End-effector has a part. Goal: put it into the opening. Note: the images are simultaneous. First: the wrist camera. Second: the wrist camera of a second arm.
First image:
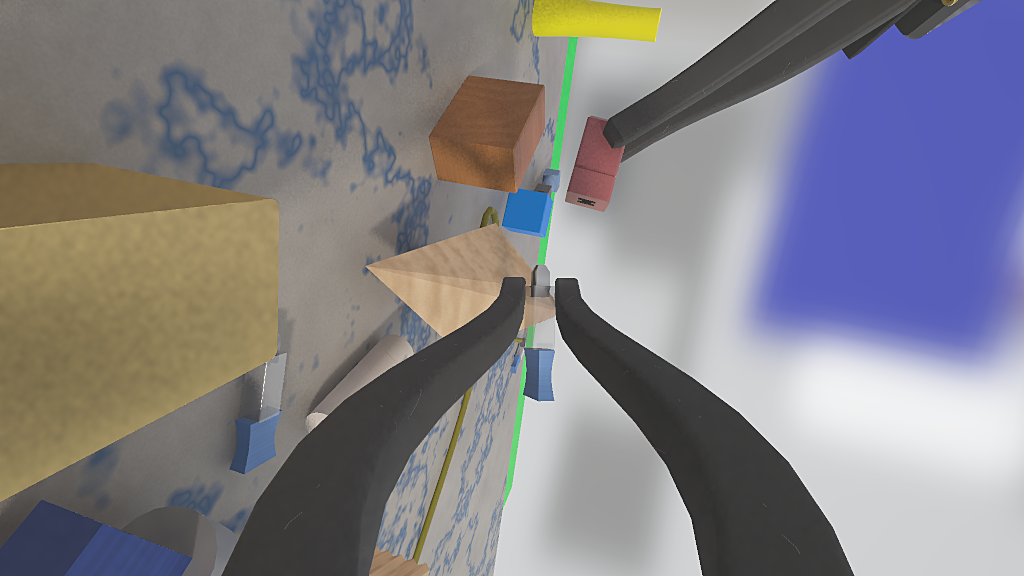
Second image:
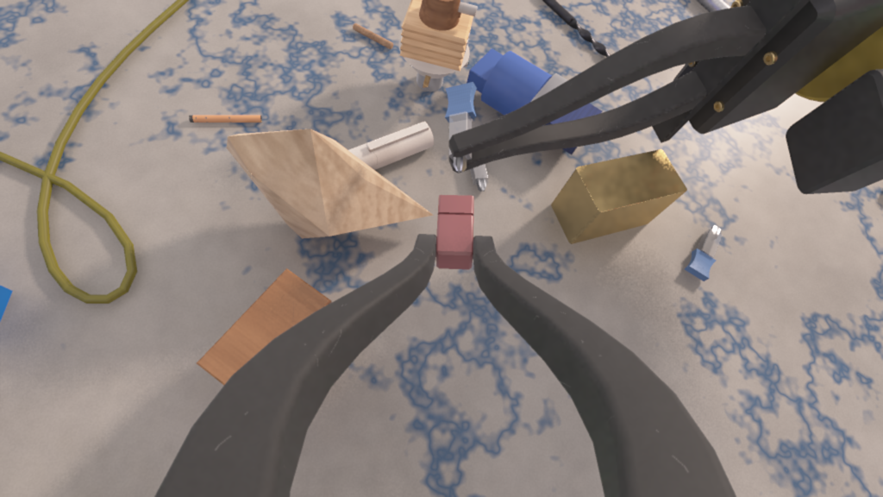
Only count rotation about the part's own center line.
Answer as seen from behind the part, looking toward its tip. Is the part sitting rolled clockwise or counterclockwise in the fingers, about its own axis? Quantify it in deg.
clockwise, 22°
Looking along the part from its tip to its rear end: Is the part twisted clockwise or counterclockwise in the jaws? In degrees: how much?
counterclockwise, 22°
